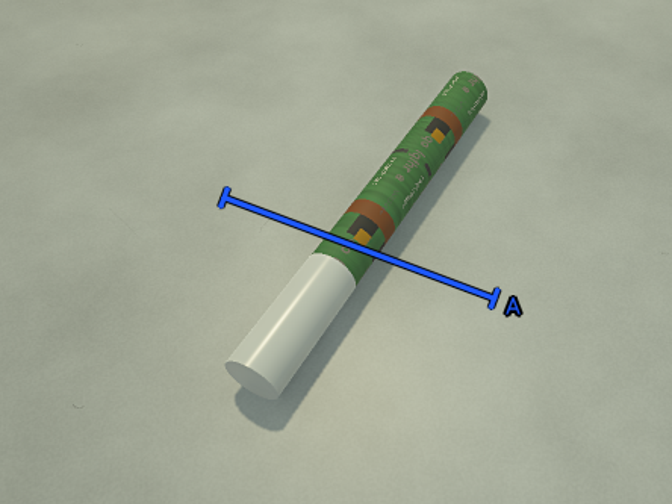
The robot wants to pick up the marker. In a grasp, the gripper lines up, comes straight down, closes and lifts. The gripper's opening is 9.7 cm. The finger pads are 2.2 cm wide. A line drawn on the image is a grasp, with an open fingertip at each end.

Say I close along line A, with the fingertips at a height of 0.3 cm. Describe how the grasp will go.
It's held firmly, and lifts cleanly.
